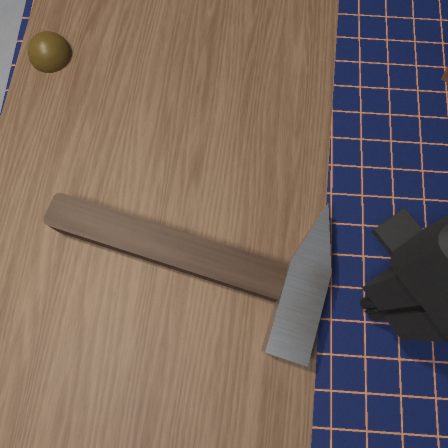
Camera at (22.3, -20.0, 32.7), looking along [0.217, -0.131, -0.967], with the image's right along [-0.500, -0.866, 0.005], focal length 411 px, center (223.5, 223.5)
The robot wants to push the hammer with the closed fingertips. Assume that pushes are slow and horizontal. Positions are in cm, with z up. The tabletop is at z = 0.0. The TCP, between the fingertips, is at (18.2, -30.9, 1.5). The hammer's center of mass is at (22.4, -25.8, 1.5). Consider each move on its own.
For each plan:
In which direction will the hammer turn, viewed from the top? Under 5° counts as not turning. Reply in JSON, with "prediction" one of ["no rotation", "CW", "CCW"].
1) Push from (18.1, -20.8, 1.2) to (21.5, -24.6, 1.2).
{"prediction": "no rotation"}
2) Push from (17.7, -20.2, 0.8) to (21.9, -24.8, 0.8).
{"prediction": "no rotation"}
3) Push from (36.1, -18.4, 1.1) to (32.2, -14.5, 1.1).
{"prediction": "CCW"}
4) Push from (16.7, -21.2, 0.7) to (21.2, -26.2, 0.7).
{"prediction": "CCW"}
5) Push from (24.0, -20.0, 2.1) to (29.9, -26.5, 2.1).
{"prediction": "CW"}
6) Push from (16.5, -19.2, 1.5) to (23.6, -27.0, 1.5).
{"prediction": "no rotation"}
